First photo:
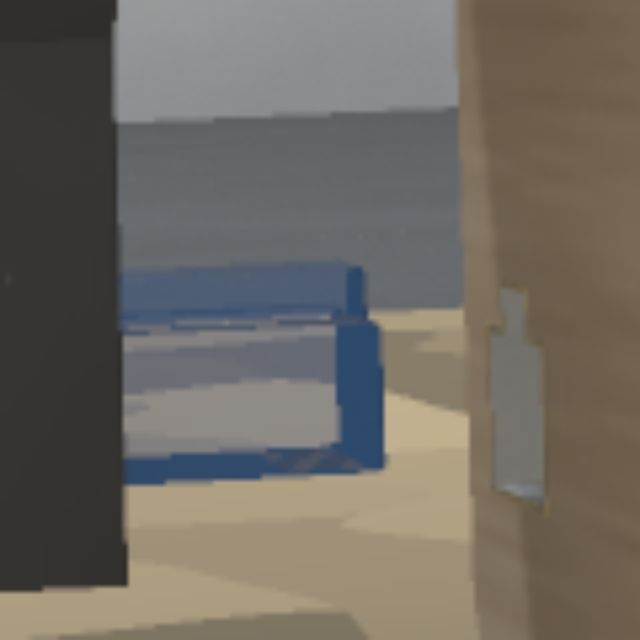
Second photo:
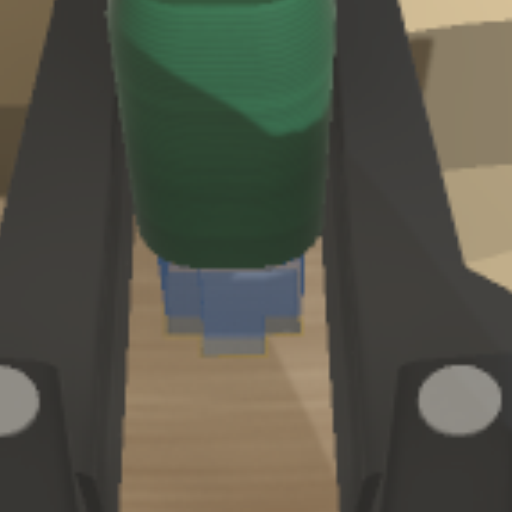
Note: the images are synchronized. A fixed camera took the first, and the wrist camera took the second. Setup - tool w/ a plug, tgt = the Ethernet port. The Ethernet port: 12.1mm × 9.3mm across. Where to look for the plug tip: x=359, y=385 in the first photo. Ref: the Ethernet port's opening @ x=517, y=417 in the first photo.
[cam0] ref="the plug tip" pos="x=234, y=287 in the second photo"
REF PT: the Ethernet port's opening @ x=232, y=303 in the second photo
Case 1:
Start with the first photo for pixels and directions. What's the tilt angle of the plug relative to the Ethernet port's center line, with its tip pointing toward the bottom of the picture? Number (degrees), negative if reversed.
0

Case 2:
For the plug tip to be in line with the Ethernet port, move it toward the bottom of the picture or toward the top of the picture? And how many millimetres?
down, 1.8 mm

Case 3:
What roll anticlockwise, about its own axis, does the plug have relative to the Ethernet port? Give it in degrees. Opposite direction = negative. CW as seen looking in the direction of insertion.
-1

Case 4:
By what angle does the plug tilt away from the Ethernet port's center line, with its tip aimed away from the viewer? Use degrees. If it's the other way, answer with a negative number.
1

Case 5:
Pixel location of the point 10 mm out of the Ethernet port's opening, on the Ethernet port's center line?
x=298, y=428

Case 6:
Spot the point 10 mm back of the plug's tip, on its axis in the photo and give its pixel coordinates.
x=139, y=397

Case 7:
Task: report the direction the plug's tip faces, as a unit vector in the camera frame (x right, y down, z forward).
[0.99, -0.06, 0.11]

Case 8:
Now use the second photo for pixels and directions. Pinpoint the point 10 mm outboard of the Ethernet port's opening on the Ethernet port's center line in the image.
x=232, y=256

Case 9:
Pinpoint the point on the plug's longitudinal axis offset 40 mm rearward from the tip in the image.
x=222, y=28

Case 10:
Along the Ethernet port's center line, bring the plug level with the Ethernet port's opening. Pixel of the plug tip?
x=233, y=319

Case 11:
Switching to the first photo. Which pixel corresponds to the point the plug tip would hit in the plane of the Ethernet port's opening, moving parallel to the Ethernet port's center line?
x=515, y=377

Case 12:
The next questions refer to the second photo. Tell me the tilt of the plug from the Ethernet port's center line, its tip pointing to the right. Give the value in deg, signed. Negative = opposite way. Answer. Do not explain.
1

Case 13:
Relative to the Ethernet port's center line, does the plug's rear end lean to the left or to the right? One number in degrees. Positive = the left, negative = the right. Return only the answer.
1
